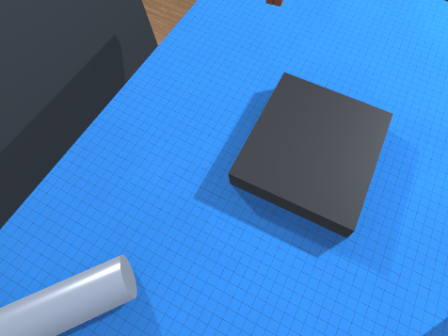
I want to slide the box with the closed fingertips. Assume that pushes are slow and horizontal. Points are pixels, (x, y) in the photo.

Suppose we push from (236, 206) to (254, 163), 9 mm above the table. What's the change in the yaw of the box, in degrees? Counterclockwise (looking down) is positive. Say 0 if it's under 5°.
-16
